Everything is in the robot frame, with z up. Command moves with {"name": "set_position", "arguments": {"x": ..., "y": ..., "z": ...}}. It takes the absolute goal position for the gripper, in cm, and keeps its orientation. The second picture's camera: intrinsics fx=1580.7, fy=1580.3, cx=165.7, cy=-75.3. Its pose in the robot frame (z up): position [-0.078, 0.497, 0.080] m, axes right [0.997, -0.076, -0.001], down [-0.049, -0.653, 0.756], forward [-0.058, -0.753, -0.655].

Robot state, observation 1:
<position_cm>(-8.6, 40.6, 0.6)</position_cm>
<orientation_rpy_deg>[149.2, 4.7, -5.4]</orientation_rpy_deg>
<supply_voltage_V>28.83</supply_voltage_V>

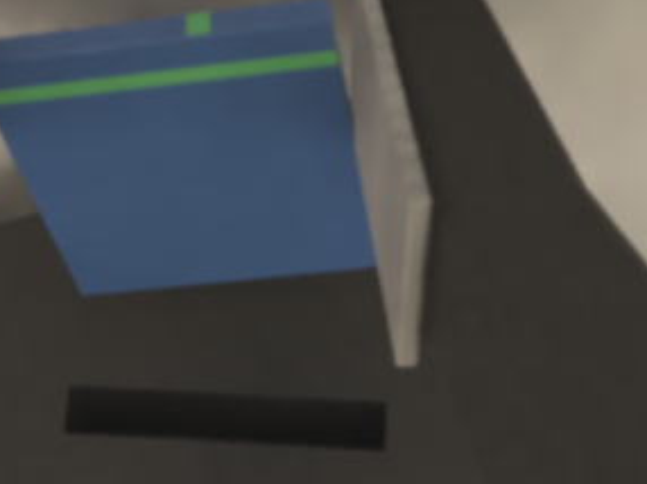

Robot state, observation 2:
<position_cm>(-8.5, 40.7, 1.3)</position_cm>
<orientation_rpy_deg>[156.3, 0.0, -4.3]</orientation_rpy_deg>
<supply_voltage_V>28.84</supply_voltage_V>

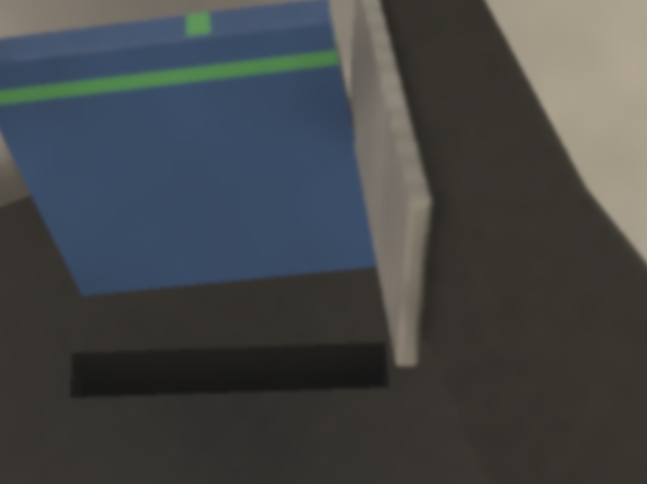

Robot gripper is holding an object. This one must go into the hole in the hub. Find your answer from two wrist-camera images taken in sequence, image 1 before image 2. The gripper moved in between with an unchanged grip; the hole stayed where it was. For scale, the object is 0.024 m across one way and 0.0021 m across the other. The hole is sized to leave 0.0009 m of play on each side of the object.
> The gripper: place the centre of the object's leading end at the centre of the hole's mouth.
{"name": "set_position", "arguments": {"x": -8.6, "y": 39.9, "z": 1.8}}

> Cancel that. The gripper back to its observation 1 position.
{"name": "set_position", "arguments": {"x": -8.6, "y": 40.6, "z": 0.6}}
